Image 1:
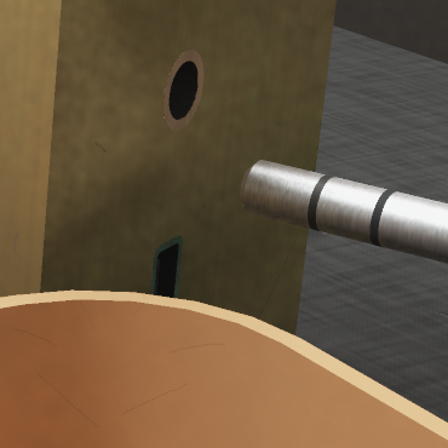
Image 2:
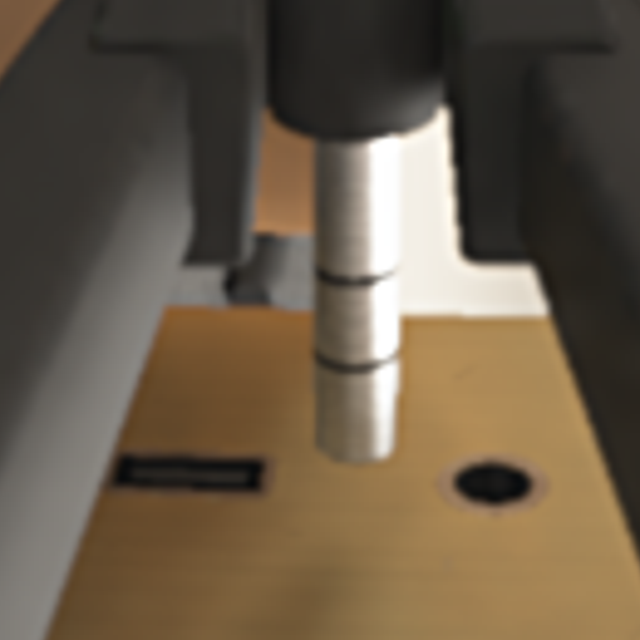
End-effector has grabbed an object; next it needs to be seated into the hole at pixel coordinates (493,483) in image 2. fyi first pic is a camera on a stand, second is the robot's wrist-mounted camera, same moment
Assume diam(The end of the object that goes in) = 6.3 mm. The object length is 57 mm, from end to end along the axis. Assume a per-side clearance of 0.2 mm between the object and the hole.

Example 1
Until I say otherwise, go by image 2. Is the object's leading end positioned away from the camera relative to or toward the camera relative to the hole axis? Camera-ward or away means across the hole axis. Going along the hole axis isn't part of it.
toward

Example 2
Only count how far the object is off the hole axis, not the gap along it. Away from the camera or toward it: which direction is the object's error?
Toward the camera.
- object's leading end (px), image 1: [248, 184]
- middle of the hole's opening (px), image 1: [183, 90]
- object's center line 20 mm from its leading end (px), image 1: [411, 224]
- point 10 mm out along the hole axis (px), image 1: [263, 108]
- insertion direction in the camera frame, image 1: [-0.81, -0.25, 0.53]
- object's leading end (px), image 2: [354, 450]
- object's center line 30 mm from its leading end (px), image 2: [354, 106]
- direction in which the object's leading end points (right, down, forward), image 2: [0.00, 0.92, 0.38]
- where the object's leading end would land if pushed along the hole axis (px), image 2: [354, 519]
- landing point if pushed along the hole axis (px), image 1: [197, 172]

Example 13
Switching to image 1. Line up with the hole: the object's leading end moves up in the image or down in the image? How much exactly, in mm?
up, 9 mm

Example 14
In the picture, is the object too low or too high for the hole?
It's too low in the picture.

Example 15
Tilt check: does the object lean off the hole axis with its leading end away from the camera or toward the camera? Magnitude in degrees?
0 degrees
